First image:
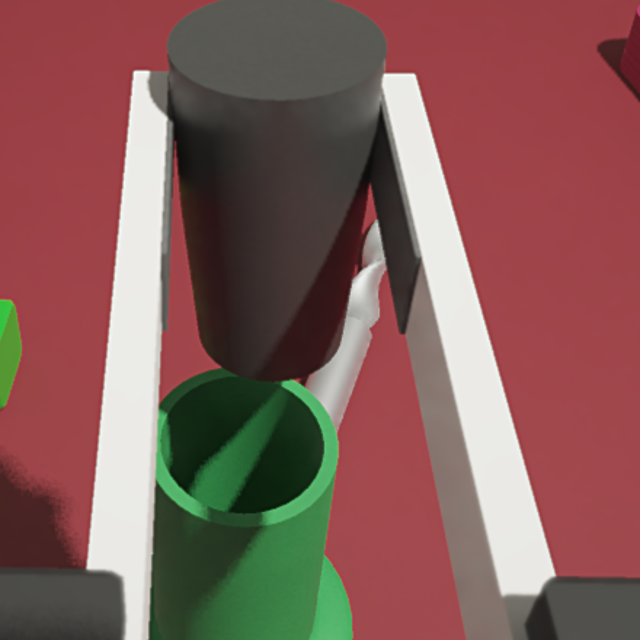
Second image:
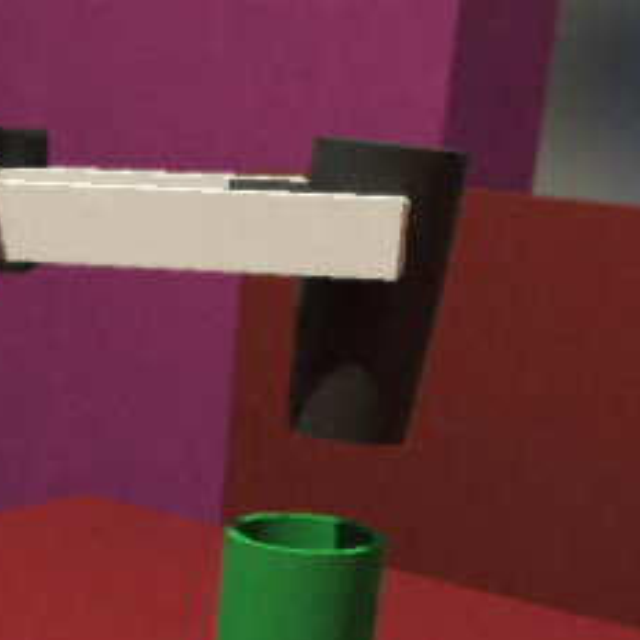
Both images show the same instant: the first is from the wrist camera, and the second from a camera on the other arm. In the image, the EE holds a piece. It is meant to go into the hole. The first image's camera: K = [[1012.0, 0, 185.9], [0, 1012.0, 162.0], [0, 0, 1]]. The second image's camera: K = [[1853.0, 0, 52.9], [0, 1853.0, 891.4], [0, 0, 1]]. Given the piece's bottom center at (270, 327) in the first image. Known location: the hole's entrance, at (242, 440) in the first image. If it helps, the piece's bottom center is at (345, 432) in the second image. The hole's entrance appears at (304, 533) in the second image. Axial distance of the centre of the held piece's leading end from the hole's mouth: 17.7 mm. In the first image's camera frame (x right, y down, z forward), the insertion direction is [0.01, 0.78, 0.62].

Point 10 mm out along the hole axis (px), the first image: (244, 395)
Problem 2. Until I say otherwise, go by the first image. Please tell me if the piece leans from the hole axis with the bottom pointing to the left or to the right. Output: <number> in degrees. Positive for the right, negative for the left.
2
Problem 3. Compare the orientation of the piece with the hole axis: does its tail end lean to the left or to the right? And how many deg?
Left, 2°
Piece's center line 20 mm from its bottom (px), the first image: (272, 210)
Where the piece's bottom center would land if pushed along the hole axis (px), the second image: (333, 540)
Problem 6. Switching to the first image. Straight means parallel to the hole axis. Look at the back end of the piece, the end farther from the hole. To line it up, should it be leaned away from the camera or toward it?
Toward it
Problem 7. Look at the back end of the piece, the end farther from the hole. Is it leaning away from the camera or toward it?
Away
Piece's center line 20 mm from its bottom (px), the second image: (365, 304)
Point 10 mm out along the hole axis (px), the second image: (310, 473)
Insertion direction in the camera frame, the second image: [-0.04, 0.91, 0.42]
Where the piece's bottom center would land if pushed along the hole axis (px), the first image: (264, 411)
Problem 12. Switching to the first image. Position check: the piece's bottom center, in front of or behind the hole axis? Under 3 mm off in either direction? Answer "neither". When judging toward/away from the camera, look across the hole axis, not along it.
Behind
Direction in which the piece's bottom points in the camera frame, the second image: [-0.10, 0.91, 0.41]
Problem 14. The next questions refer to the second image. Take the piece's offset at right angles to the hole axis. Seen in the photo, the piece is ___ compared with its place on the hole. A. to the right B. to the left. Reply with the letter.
A
